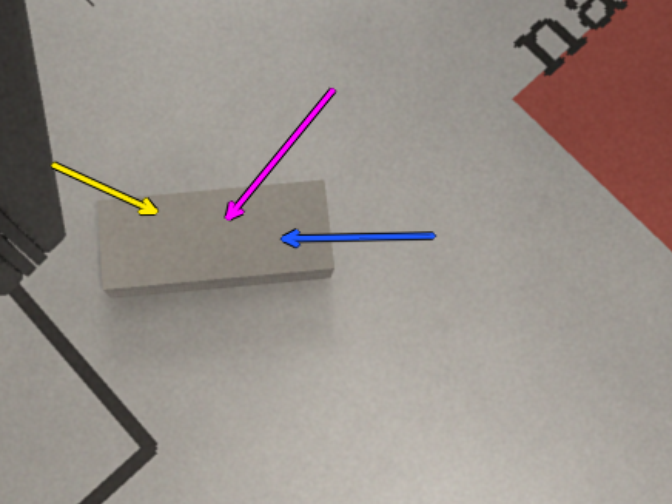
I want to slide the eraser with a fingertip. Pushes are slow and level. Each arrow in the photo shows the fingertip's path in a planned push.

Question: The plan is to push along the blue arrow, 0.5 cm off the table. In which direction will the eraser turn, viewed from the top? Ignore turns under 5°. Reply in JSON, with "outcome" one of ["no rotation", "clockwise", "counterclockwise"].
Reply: {"outcome": "no rotation"}
